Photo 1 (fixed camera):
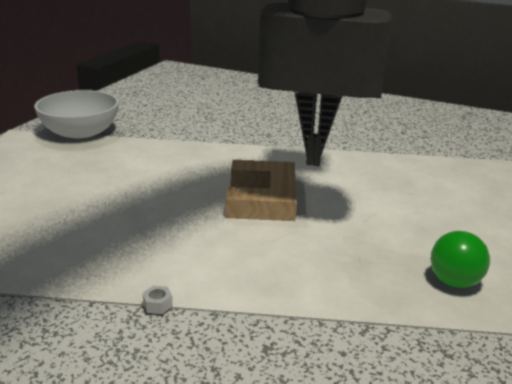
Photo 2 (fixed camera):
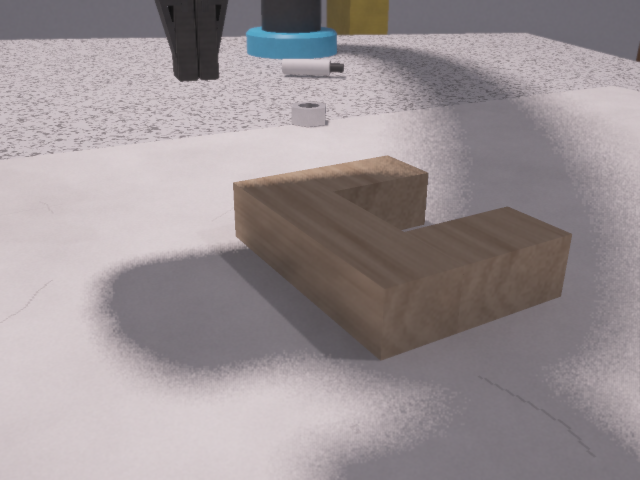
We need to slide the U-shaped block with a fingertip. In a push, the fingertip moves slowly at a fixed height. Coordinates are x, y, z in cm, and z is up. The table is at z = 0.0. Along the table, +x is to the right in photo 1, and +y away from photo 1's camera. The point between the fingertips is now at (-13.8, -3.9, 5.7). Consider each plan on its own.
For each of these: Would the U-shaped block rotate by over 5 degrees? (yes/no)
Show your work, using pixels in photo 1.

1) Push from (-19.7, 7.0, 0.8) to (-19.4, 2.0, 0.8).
Center of mass: (266, 188)
Path: (248, 160) to (250, 181)
Looking along the push, its line passes 1.5 cm right of the center of mass.
Pushing on the right turns it counterclockwise.
Answer: yes

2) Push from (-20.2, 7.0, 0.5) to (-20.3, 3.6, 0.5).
Center of mass: (266, 188)
Path: (243, 162) to (241, 176)
Looking along the push, its line passes 2.7 cm right of the center of mass.
Pushing on the right turns it counterclockwise.
Answer: yes

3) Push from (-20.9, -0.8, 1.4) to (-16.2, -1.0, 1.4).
Center of mass: (266, 188)
Path: (234, 188) to (282, 190)
Looking along the push, its line passes 0.9 cm right of the center of mass.
Pushing on the right turns it counterclockwise.
Answer: yes
